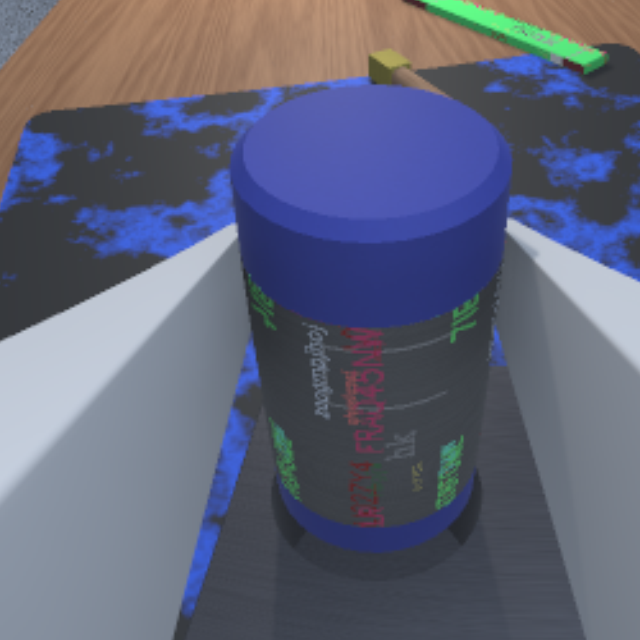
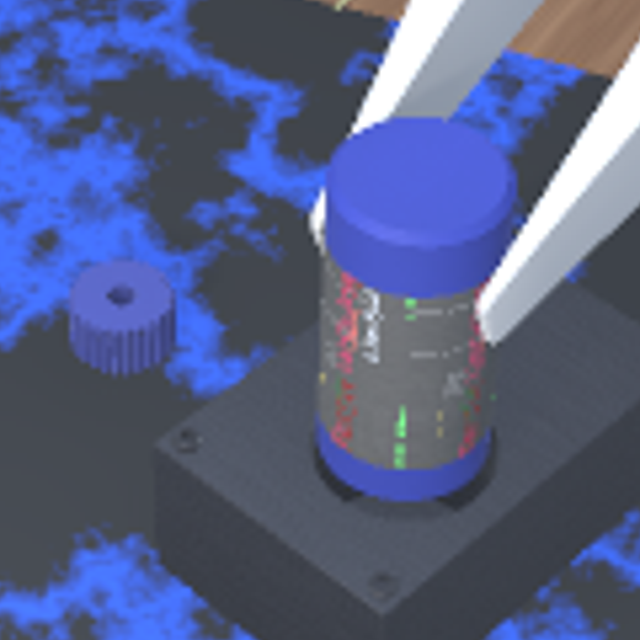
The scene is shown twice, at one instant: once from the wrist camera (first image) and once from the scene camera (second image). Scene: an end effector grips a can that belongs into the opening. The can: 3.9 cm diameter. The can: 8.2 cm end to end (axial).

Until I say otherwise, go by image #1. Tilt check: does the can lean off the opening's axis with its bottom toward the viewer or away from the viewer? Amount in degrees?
0 degrees
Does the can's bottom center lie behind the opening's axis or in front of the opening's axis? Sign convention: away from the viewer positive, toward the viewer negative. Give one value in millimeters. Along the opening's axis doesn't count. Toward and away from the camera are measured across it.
1.5
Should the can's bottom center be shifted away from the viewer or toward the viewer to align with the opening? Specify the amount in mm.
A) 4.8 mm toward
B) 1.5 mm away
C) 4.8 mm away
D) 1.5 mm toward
D
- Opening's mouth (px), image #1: [376, 491]
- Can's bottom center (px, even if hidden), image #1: [375, 476]
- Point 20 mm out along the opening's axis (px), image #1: [375, 438]
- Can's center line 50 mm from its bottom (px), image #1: [373, 308]
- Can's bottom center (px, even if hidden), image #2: [402, 441]
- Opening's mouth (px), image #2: [405, 448]
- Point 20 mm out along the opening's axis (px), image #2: [409, 388]
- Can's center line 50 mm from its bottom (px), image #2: [414, 283]
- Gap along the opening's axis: 3.9 mm
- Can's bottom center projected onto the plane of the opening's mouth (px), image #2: [401, 452]
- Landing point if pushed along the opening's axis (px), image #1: [376, 485]
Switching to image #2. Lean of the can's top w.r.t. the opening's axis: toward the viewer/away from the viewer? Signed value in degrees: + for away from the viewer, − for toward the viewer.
0
